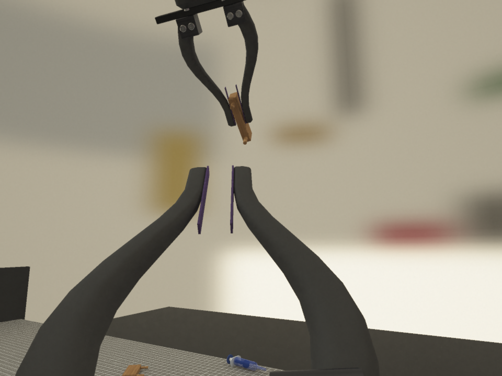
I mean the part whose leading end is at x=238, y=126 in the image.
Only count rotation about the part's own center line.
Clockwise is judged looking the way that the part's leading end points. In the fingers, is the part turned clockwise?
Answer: yes
